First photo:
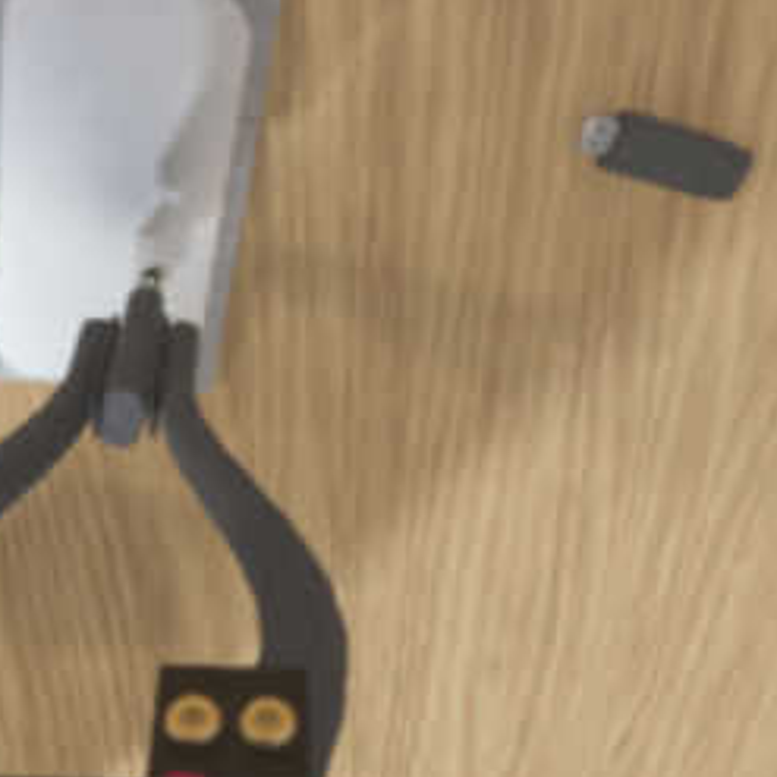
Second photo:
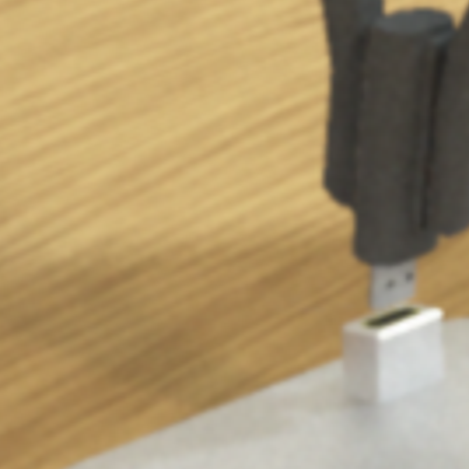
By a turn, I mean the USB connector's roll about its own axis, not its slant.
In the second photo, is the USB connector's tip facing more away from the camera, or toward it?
away
